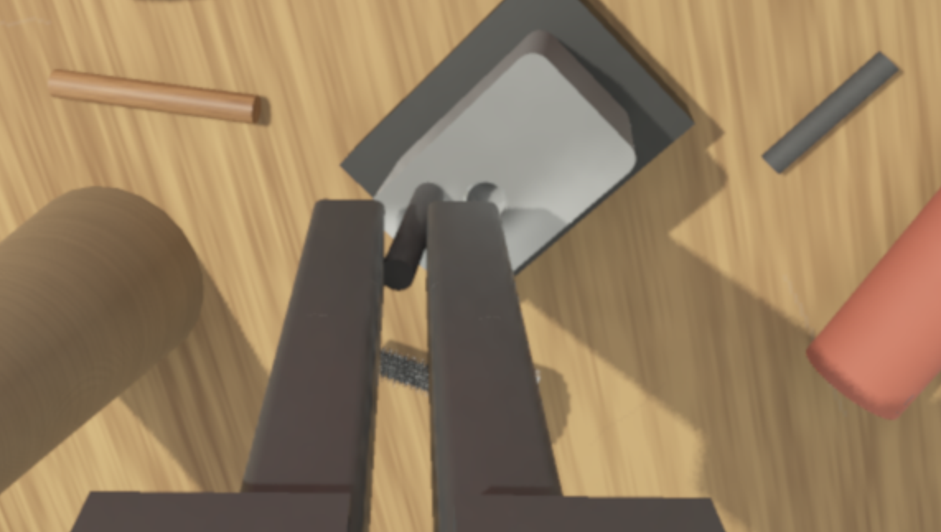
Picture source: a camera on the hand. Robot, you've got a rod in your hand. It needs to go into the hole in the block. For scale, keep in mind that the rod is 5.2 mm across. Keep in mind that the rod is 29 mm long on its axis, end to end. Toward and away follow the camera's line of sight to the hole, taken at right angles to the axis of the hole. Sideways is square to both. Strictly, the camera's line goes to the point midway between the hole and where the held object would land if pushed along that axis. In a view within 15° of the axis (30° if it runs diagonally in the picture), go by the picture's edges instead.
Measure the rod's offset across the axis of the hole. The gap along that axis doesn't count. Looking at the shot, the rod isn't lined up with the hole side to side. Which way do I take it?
Right
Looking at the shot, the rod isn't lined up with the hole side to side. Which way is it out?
Left
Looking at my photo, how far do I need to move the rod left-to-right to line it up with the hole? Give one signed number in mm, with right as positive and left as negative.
+9 mm
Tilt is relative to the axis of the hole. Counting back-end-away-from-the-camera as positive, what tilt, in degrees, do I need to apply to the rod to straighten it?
-5.0 degrees
